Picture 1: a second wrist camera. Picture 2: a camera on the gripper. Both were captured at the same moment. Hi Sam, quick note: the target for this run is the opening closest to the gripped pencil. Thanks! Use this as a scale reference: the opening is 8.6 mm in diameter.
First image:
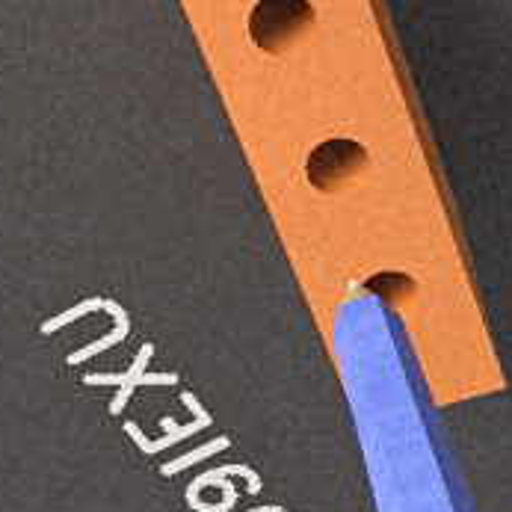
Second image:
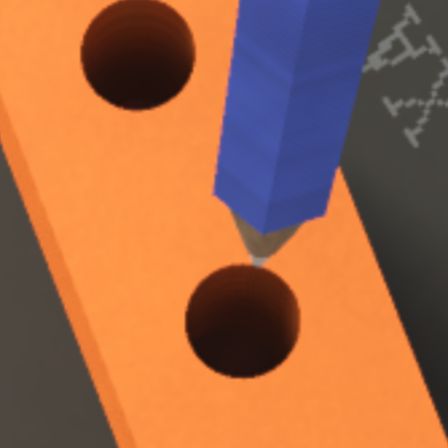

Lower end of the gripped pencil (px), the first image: (353, 283)
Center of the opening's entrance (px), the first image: (338, 167)
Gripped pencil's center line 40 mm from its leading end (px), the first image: (405, 445)
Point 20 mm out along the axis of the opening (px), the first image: (349, 247)
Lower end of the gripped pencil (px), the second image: (258, 261)
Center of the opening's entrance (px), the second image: (242, 321)
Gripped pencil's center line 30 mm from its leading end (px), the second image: (303, 29)
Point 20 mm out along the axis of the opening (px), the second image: (254, 273)
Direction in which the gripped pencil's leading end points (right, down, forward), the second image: [0.03, 0.24, 0.97]
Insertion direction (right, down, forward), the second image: [0.06, 0.03, 1.00]
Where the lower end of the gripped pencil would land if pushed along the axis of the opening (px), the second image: (241, 327)
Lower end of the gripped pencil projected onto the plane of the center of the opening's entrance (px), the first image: (337, 170)

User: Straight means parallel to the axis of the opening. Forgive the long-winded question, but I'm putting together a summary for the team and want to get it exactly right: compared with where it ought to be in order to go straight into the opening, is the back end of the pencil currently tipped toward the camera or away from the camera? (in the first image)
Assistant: Toward

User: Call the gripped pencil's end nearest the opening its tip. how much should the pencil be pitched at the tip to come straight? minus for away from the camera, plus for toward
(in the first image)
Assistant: +11.7°

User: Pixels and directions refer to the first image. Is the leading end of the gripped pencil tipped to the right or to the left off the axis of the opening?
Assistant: Left

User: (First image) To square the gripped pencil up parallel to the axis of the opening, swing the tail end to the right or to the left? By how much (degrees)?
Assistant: Left, 3.8°

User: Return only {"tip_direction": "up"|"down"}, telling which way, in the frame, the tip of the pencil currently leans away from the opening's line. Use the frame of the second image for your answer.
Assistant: {"tip_direction": "down"}

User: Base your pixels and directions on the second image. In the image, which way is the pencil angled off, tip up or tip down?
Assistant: Tip down
